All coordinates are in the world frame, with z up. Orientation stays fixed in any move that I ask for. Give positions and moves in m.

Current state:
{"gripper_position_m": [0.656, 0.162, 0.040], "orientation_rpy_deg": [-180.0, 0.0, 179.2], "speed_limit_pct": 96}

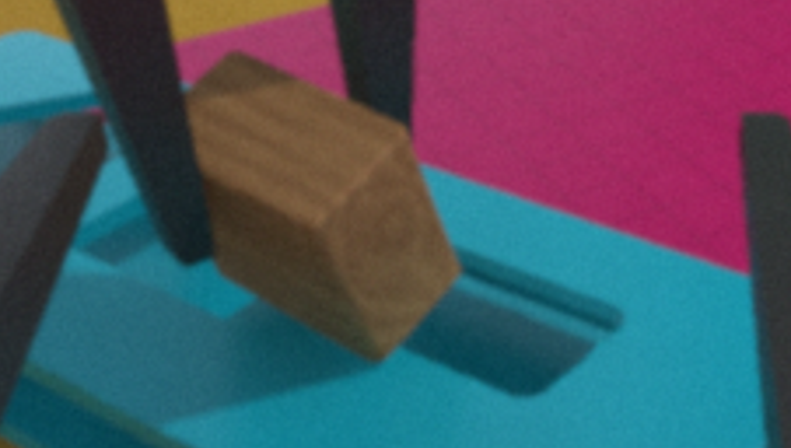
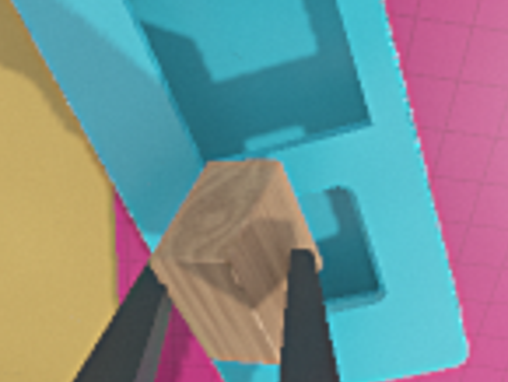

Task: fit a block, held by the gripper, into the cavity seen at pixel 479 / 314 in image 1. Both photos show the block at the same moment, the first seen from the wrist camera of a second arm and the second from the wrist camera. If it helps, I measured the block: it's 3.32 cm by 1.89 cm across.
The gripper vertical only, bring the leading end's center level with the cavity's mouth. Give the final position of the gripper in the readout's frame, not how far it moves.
[0.656, 0.162, 0.035]

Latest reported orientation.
[-180.0, 0.0, 179.2]

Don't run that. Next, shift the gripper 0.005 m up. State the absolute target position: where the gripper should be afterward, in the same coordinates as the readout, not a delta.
[0.656, 0.162, 0.045]
